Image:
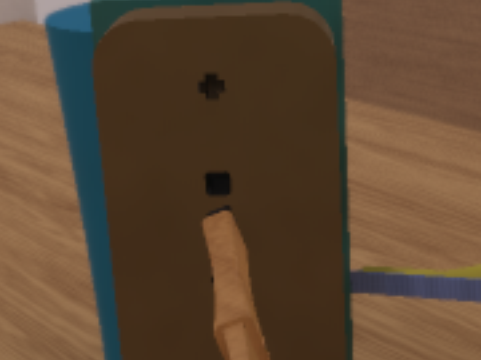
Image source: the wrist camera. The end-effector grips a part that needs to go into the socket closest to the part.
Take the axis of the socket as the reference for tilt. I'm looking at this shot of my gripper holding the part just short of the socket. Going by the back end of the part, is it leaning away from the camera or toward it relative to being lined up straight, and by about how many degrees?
Toward the camera, 5°

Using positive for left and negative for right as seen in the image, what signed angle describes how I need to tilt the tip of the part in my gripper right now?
-6°

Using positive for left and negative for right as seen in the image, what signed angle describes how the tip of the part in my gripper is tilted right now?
6°

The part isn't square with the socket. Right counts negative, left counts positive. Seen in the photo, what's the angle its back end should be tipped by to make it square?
6°

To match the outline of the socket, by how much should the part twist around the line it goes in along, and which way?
Clockwise, 18°.

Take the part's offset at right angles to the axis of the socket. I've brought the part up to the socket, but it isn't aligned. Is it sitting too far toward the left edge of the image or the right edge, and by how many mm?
The right edge, 2 mm

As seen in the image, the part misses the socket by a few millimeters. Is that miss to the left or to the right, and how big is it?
To the right, 2 mm
